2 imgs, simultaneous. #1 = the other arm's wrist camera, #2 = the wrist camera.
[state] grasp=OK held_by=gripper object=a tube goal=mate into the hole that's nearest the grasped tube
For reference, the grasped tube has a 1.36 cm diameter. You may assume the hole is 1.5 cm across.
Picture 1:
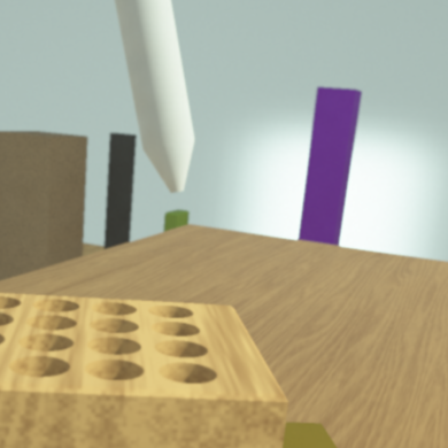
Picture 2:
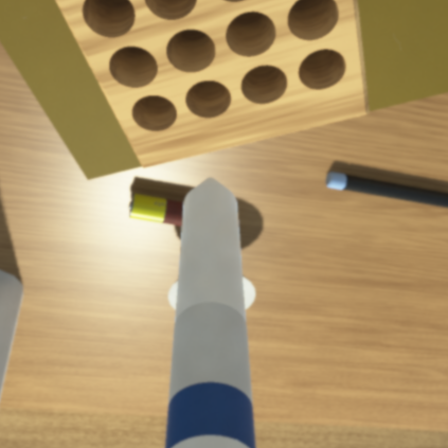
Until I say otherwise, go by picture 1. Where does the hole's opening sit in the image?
[181, 348]

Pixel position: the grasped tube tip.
[177, 191]

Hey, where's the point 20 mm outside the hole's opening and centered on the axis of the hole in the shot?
[187, 279]

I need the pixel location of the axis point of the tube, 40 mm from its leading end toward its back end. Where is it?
[148, 31]

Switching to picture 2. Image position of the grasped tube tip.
[210, 182]

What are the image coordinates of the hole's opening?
[208, 99]

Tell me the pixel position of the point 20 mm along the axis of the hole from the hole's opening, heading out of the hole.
[210, 139]

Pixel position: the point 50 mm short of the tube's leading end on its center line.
[210, 310]

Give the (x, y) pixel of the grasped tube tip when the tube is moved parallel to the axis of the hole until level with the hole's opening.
[205, 88]

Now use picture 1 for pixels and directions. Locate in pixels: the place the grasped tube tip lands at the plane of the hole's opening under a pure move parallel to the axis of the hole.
[164, 347]

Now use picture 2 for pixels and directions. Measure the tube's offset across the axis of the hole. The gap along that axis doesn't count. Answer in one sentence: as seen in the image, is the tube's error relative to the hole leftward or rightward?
Its error is leftward.

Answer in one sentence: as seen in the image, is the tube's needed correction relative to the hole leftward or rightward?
Its needed correction is rightward.

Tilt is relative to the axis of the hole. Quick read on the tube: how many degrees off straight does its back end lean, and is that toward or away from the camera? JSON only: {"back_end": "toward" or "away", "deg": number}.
{"back_end": "toward", "deg": 14.8}

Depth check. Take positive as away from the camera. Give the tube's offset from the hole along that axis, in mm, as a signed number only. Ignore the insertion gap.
-4.6

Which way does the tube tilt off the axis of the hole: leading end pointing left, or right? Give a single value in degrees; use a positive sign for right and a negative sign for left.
1.4
